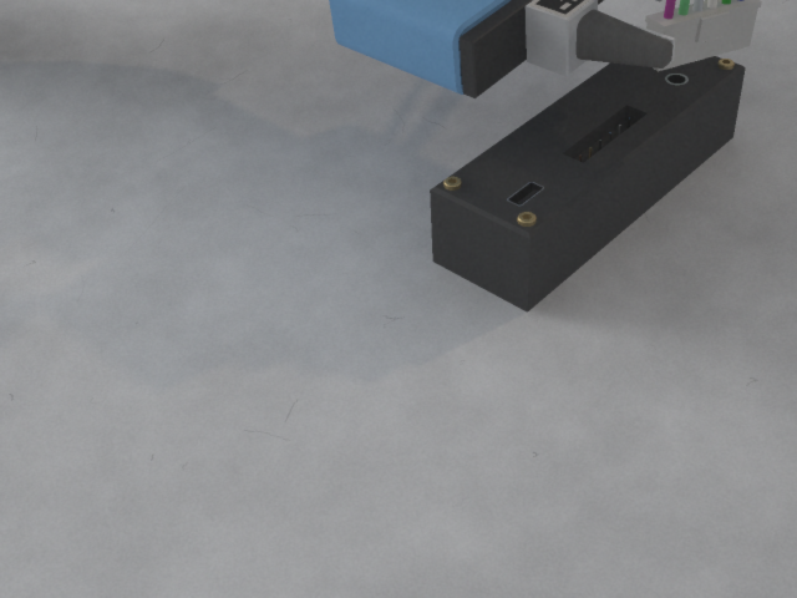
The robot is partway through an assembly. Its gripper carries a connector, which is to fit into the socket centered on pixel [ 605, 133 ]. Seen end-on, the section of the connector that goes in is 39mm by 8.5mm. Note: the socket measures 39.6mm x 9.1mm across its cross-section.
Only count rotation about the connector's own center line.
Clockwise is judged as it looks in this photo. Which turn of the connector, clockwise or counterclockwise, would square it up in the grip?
counterclockwise
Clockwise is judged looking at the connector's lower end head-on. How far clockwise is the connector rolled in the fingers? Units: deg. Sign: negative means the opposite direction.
-19
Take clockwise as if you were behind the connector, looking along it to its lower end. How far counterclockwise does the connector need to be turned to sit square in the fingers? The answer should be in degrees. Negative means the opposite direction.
19
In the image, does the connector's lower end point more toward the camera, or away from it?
away
